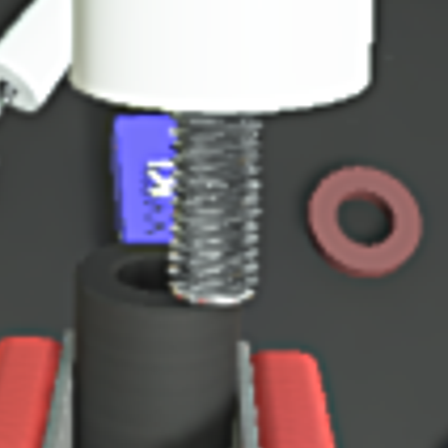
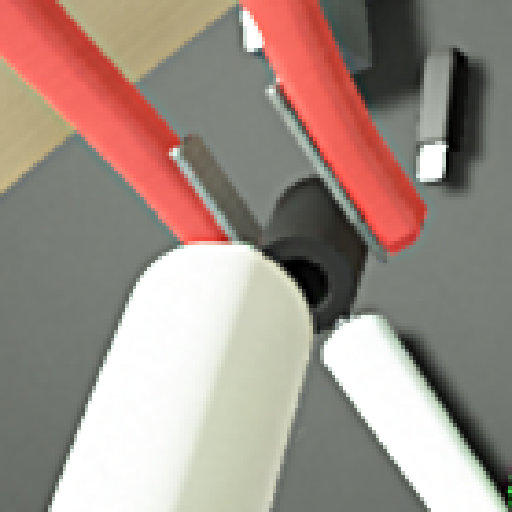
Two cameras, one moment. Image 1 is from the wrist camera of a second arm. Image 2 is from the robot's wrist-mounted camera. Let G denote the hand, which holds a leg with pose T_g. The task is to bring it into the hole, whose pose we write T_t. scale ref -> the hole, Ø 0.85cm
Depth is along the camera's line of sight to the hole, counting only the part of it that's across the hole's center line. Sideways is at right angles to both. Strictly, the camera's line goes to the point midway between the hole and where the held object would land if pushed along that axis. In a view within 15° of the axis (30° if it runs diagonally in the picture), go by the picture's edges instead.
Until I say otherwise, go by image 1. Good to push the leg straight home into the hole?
No. Tilt the leg's back end 3° to the right, pivoting on its tip. Shift the leg 5.1 mm to the left and 7.4 mm away from the viewer. Then guide it straight in.
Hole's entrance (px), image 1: (159, 271)
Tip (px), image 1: (213, 287)
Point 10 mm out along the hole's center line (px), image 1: (164, 173)
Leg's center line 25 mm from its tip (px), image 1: (217, 6)
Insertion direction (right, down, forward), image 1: [-0.02, 0.93, 0.35]
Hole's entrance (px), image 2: (300, 286)
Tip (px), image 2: (241, 267)
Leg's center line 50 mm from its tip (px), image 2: (178, 458)
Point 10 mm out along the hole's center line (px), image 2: (289, 317)
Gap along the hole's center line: 2.1 mm
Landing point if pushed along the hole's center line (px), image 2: (244, 261)
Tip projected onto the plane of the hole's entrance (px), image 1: (211, 308)
